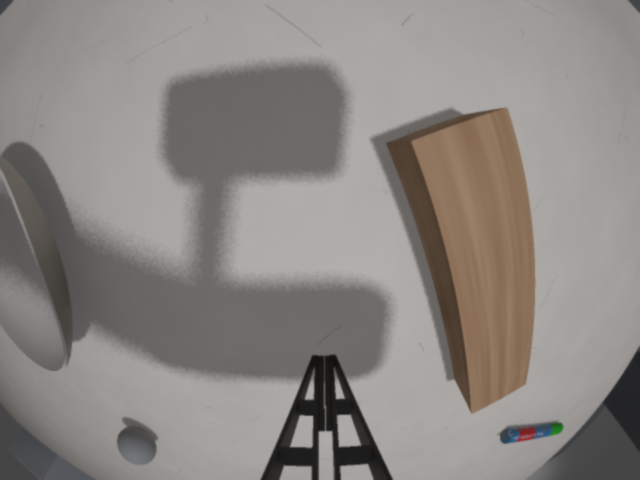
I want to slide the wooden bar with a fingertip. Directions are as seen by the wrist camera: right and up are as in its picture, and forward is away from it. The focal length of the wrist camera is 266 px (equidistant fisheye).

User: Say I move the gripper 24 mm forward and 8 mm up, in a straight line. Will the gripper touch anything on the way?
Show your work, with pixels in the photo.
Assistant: Path of the gripper's tip: (324, 358) to (323, 323)
Height above the table: 11 mm to -14 mm
After 11 mm, a finger hits the table at (324, 339).
Answer: Yes
